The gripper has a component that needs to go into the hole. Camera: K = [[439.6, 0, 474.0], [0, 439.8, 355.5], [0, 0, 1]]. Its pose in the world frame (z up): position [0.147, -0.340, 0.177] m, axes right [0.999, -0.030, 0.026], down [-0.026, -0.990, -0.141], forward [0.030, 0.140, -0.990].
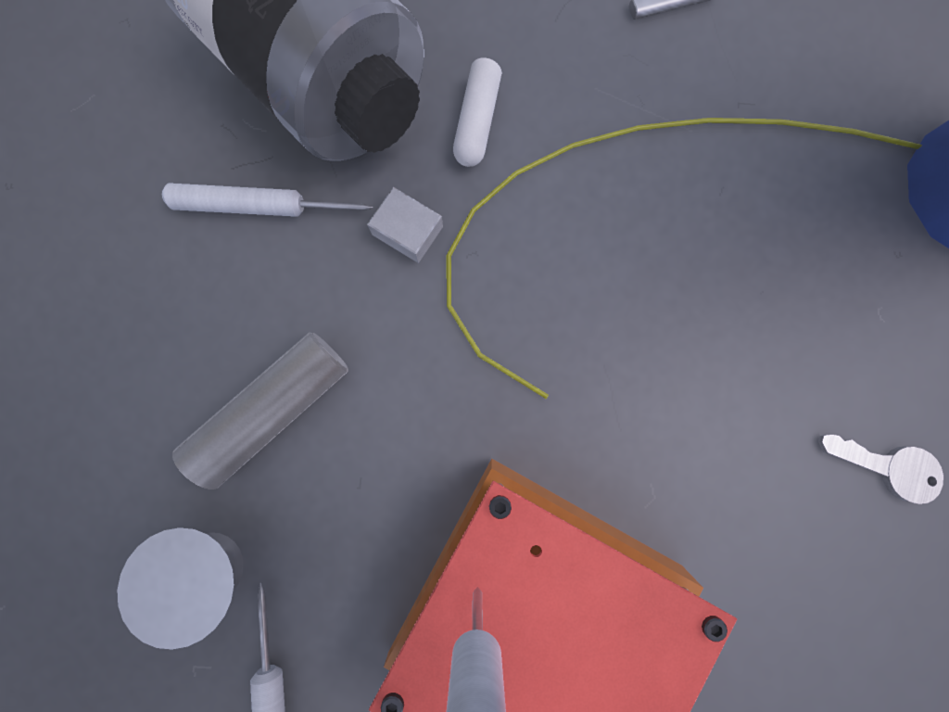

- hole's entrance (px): (536, 551)
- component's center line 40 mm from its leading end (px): (476, 683)
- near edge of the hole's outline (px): (535, 545)
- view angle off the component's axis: 24°
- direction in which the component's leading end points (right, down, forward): [0.01, 0.07, 1.00]
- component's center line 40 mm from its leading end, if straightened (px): (475, 685)
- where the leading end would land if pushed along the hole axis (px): (478, 571)
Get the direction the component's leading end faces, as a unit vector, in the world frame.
[0.04, 0.07, -1.00]
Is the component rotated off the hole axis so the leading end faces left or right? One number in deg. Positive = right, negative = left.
0
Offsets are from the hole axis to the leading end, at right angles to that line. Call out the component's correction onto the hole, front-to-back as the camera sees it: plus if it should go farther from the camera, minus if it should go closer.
-4 mm
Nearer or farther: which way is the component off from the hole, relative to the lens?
Farther
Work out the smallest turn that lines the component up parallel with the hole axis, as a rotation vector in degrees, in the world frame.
[1, 0, 0]
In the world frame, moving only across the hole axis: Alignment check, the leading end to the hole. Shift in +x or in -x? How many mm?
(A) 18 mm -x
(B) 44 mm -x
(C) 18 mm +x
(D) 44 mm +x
C
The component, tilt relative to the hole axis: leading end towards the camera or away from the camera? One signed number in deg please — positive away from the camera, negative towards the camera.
1
